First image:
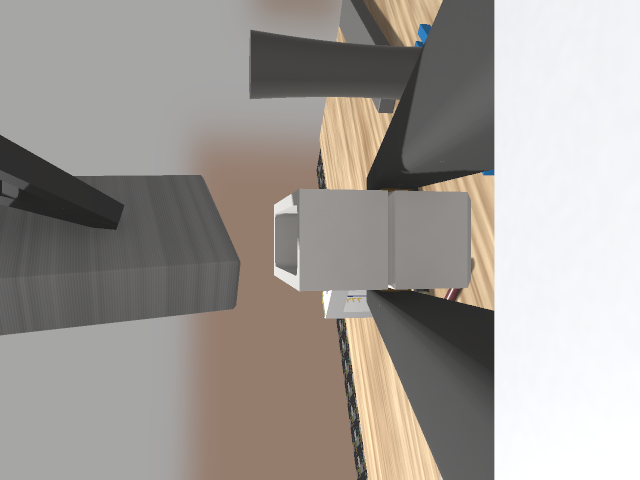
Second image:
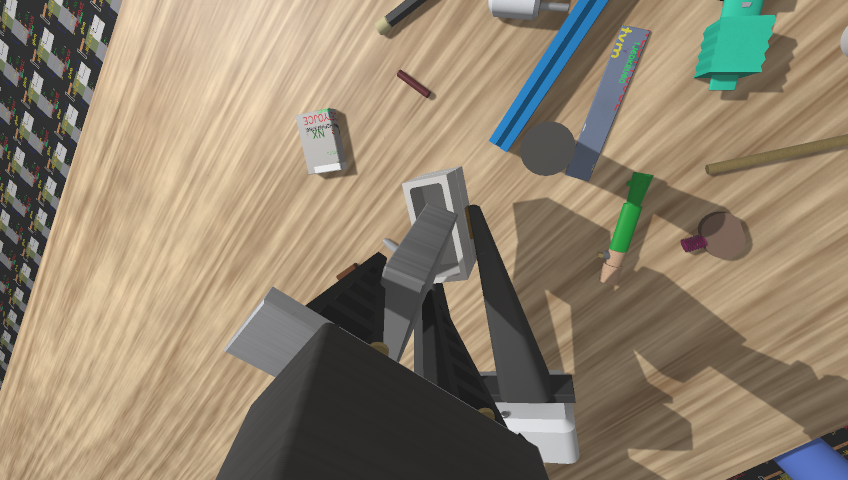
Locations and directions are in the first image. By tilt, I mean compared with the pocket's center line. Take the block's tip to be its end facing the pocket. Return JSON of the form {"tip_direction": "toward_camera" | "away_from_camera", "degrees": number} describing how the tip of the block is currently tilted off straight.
{"tip_direction": "away_from_camera", "degrees": 12}
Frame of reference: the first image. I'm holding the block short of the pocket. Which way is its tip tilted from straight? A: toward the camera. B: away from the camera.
B
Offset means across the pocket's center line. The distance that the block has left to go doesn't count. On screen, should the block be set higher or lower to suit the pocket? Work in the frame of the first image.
lower
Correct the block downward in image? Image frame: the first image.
Yes
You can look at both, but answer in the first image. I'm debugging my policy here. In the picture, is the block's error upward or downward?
Upward
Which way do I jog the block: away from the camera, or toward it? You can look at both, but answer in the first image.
away
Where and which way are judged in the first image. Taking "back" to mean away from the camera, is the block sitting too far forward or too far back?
too far forward
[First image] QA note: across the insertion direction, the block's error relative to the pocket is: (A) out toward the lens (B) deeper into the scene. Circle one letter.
A
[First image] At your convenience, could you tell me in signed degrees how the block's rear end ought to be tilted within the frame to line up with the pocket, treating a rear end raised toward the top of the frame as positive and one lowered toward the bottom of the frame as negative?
+3°
